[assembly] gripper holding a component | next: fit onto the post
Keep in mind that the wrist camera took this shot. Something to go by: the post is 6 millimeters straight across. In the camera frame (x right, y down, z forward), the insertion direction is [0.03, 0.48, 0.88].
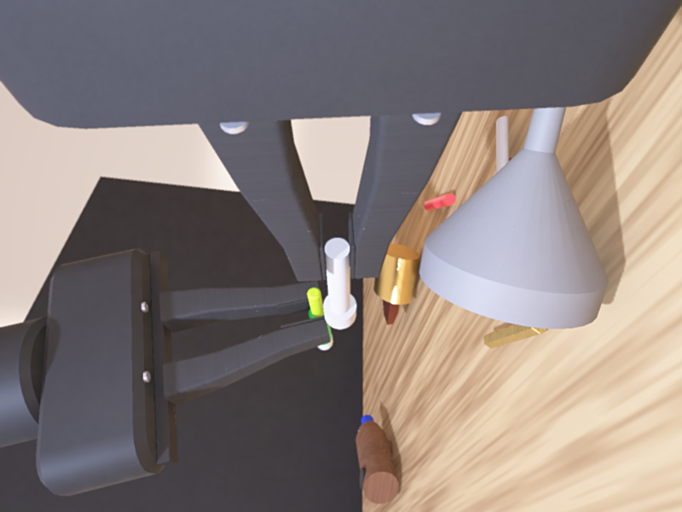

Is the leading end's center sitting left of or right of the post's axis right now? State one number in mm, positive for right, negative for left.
10.1

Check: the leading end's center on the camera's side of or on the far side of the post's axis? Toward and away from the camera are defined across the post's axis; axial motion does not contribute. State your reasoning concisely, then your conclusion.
Leading end at (340, 314), post at (313, 292)
Gap along the axis ≈ 5.9 mm
Pushed straight on, it lands at (340, 319)
Its miss has a component of 30.3 px towards the camera
Scale that way ≈ 2.07 px/mm
Offset = 30.3 / 2.07 = 14.6 mm
So: Camera's side

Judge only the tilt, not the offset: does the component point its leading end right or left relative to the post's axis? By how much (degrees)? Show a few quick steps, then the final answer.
Leading end at (340, 314)
50 mm back along its center line: (337, 255)
If it were straight, that would be at (335, 261)
The difference has a component of 3.6 px right
At about 2.95 px/mm, that's 3.6 / 2.95 = 1.2 mm
Its back end leans asin(1.2 / 50) = 1° that way, so its leading end points left
So: 1° left

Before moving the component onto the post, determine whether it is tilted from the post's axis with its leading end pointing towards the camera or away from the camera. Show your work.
Leading end at (340, 314)
50 mm back along its center line: (337, 255)
If it were straight, that would be at (335, 261)
The difference has a component of 5.7 px away from the camera
At about 2.62 px/mm, that's 5.7 / 2.62 = 2.2 mm
Its back end leans asin(2.2 / 50) = 3° that way, so its leading end points towards the camera
So: Towards

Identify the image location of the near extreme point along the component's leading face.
(342, 328)

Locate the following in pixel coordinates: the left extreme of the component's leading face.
(324, 316)

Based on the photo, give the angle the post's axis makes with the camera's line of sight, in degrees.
24

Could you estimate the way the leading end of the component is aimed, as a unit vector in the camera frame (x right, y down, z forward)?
[0.01, 0.52, 0.85]

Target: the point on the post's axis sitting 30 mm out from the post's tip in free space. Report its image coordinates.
(307, 263)

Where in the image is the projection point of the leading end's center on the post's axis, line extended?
(312, 287)
